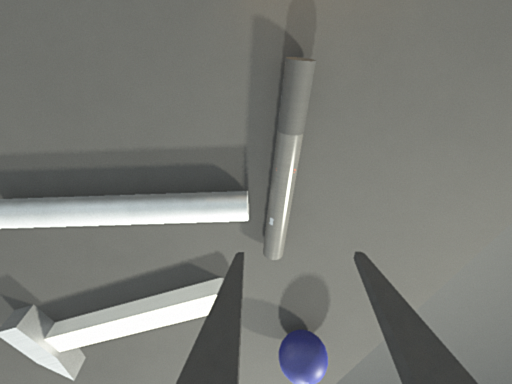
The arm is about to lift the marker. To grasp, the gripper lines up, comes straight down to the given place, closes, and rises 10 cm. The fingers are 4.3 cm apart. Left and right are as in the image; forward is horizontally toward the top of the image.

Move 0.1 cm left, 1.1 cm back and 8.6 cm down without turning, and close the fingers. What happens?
It's held firmly, and lifts cleanly.

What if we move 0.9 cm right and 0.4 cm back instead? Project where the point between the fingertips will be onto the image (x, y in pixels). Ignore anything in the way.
(320, 262)

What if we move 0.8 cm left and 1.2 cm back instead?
(277, 276)

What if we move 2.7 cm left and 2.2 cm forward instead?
(227, 209)

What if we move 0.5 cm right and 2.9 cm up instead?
(327, 323)

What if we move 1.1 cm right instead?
(327, 255)

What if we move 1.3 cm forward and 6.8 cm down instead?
(285, 155)

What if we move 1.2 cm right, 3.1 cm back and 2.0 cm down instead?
(312, 271)

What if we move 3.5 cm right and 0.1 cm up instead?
(390, 257)
